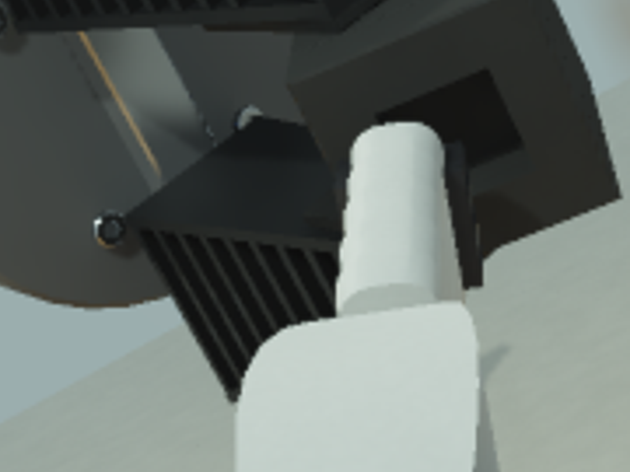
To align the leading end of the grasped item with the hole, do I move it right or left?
right
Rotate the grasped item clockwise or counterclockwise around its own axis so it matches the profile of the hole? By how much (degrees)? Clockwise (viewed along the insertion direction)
counterclockwise, 15°
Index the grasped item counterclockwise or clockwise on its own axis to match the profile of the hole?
counterclockwise
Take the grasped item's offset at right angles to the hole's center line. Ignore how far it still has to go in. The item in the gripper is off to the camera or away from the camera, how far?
Away from the camera, 3.5 mm.
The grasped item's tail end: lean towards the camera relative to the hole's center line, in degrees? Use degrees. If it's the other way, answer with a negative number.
2
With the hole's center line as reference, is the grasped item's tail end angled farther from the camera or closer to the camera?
closer
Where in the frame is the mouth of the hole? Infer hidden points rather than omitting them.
[455, 142]
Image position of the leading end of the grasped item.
[411, 196]
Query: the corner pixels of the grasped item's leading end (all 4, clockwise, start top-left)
[355, 159], [451, 145], [466, 232], [371, 246]
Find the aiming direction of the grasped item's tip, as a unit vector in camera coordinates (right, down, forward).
[0.02, -0.32, 0.95]
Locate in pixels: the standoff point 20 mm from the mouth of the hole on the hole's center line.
[462, 237]
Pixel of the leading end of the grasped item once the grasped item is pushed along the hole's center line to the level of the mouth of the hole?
[411, 176]
